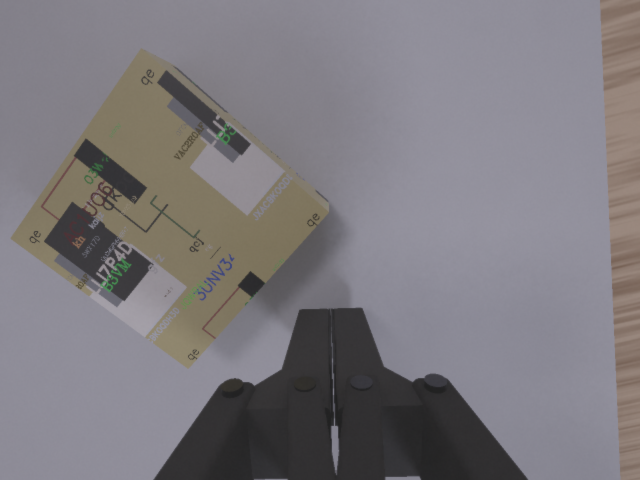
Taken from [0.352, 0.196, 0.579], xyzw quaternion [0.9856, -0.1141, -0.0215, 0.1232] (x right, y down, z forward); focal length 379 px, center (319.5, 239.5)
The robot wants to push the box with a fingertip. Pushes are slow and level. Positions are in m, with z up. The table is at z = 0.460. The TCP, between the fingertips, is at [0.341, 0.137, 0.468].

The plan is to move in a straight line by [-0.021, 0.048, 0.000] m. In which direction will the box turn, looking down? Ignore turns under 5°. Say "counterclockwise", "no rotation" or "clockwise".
counterclockwise

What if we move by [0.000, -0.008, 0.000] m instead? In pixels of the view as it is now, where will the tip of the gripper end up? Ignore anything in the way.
[337, 355]
